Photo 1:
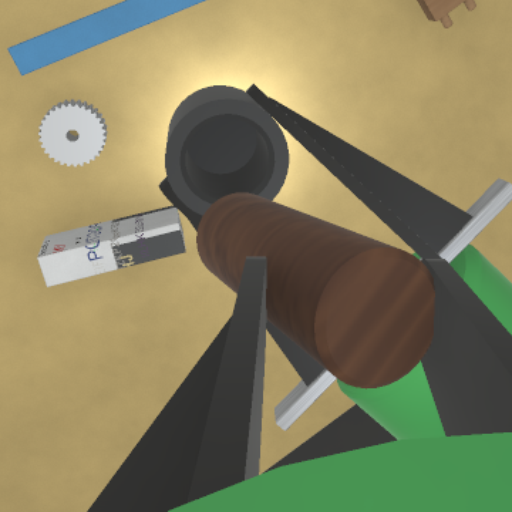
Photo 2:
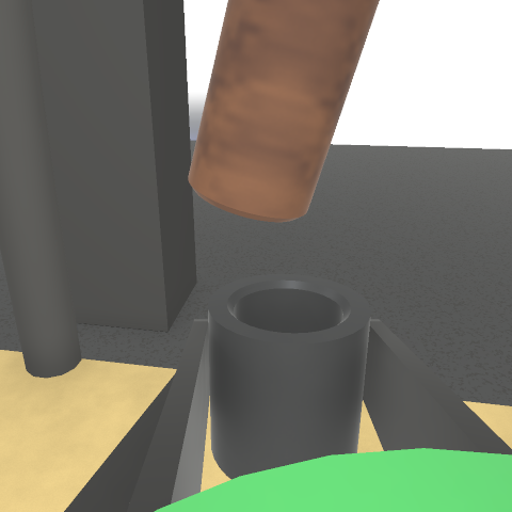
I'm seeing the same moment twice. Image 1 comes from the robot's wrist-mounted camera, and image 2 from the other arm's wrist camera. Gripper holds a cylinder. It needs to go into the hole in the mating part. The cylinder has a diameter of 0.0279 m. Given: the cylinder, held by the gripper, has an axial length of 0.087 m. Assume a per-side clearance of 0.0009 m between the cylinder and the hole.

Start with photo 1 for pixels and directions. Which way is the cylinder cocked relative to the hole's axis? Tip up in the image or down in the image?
Down
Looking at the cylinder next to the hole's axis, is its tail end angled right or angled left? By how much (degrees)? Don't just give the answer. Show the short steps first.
Tip at [238, 236]
50 mm back along its center line: [304, 274]
If it were straight, that would be at [255, 303]
The difference has a component of 50.1 px right
At about 4.11 px/mm, that's 50.1 / 4.11 = 12.2 mm
Its tail end leans asin(12.2 / 50) = 14° that way, so its tip points left
=> Right, 14 deg
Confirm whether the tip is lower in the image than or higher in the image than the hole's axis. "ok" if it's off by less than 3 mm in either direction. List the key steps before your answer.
Tip at [238, 236], hole at [227, 160]
Gap along the axis ≈ 32.0 mm
Pushed straight in, it lands at [231, 207]
Its miss has a component of 46.4 px down in the image
Scale that way ≈ 2.72 px/mm
Offset = 46.4 / 2.72 = 17.1 mm
=> Lower
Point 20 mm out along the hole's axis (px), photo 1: [231, 174]
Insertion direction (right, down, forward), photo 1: [-0.16, -0.23, 0.96]
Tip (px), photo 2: [246, 198]
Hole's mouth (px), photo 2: [288, 303]
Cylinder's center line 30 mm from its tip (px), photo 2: [285, 61]
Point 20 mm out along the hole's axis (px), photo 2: [290, 233]
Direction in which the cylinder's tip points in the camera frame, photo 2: [-0.25, 0.88, 0.41]
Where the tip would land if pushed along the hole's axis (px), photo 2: [246, 324]
